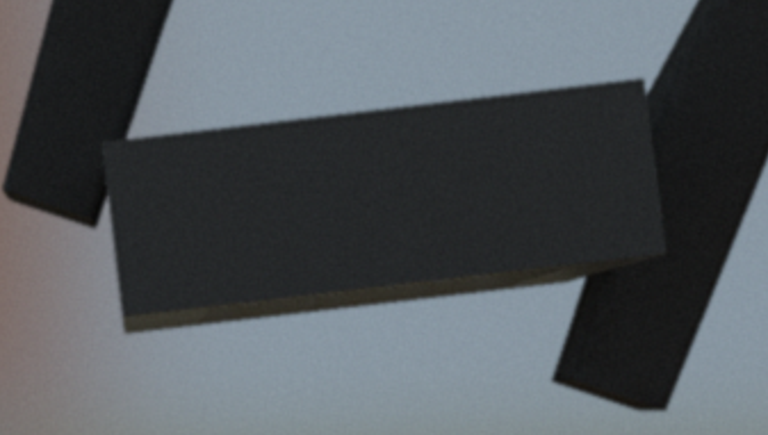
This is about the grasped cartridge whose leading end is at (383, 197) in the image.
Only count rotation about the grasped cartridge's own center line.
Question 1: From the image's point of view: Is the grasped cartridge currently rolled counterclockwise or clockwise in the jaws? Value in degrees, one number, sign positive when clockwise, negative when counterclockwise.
-25
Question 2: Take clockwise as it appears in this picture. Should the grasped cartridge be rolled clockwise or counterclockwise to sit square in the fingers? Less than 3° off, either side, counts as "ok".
Clockwise
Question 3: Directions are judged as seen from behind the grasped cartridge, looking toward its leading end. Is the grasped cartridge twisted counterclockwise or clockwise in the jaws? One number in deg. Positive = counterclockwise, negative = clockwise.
-25
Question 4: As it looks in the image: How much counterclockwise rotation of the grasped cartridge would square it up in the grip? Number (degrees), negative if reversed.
-25
